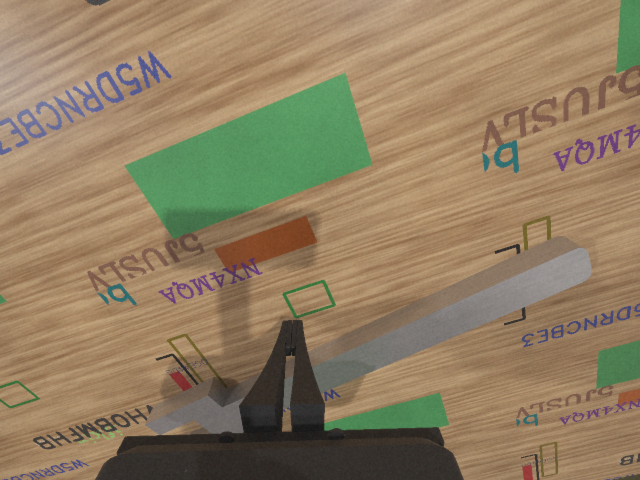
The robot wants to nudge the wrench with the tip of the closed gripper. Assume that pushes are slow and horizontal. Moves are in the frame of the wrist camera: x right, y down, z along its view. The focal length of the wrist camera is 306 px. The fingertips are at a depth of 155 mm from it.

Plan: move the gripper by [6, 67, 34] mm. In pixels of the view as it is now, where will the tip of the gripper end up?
[306, 416]

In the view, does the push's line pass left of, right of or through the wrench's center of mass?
Left of it

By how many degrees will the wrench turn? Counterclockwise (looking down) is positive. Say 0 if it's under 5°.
15

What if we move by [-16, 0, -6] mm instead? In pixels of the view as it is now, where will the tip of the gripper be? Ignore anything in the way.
[258, 326]

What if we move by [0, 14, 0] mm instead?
[292, 350]

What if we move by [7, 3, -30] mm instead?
[302, 351]
